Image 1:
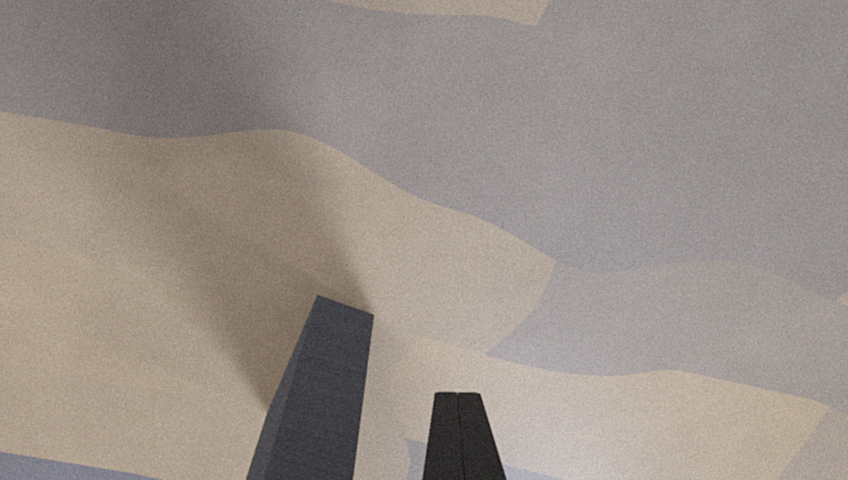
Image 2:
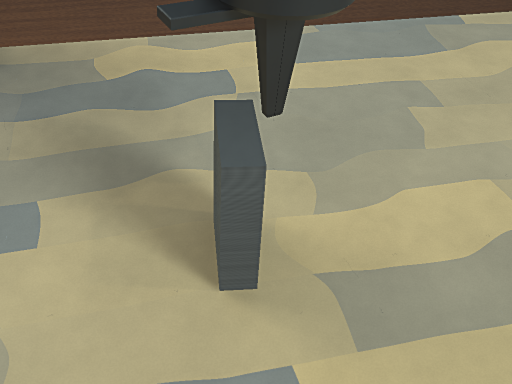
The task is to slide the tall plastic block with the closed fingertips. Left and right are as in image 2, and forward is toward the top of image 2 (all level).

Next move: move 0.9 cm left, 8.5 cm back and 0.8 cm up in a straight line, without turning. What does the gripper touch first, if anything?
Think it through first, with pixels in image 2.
Path of the gripper's tip: (272, 114) to (257, 194)
Height above the table: 5.7 cm to 6.5 cm
After 3.1 cm, a finger hits the tall plastic block at (253, 103).
Answer: The tall plastic block
